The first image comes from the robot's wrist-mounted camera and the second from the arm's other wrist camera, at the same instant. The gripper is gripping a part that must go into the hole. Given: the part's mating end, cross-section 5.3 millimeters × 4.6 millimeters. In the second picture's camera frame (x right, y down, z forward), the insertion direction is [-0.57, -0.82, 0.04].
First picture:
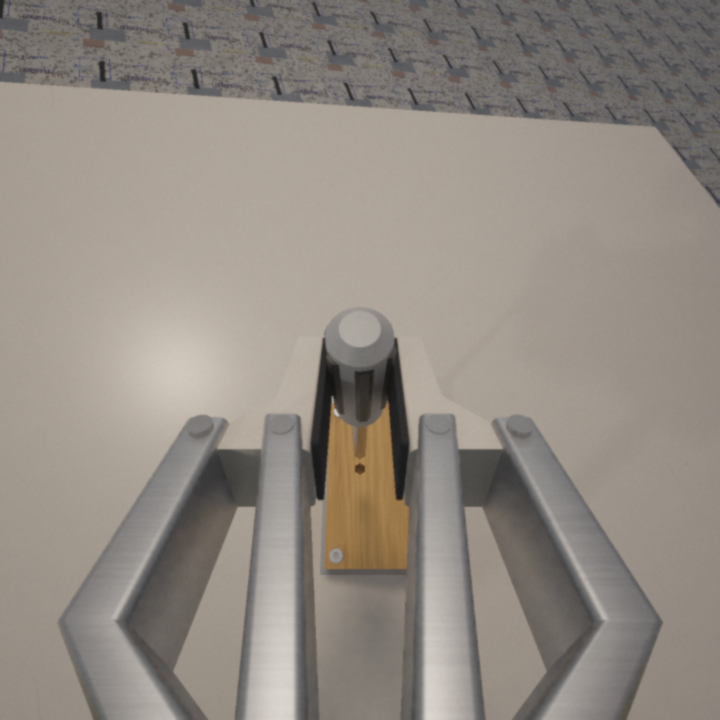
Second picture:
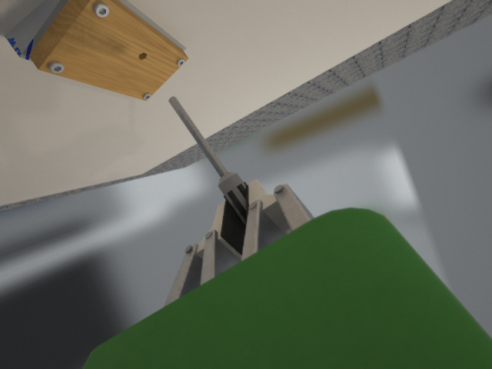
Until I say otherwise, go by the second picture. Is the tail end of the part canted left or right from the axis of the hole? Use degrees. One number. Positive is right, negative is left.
-0.1
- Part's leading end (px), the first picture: (359, 453)
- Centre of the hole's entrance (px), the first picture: (360, 468)
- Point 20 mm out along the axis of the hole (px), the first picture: (359, 459)
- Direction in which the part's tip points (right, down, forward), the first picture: [0.00, 0.45, 0.89]
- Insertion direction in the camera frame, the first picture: [0.00, 0.45, 0.89]
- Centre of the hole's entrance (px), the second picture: (142, 56)
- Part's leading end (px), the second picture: (171, 98)
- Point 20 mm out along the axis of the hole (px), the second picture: (160, 81)
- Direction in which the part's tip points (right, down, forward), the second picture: [-0.57, -0.82, 0.04]
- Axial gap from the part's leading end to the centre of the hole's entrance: 33 mm
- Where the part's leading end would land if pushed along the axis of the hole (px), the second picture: (142, 56)
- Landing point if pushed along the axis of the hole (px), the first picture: (360, 469)
